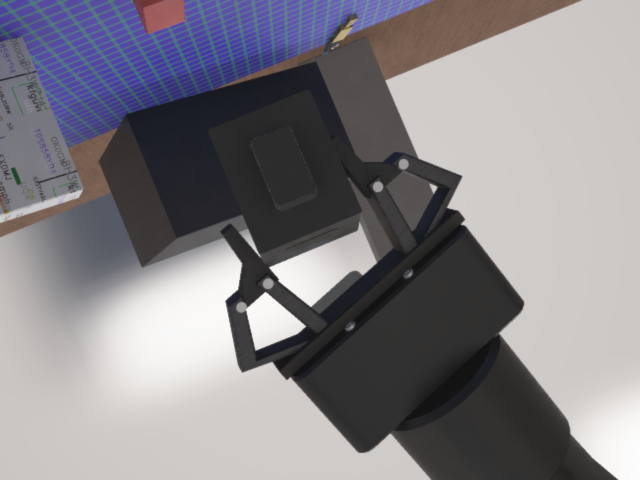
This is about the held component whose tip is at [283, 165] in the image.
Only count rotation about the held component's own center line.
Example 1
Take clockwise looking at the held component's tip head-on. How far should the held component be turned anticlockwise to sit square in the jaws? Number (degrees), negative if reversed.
19
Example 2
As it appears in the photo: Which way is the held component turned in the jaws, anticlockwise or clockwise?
clockwise
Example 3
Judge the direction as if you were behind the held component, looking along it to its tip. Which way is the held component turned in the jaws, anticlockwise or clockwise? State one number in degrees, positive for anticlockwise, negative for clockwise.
19
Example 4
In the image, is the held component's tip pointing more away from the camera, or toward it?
toward
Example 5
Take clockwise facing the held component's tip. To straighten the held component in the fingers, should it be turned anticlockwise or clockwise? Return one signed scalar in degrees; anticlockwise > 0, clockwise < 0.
19
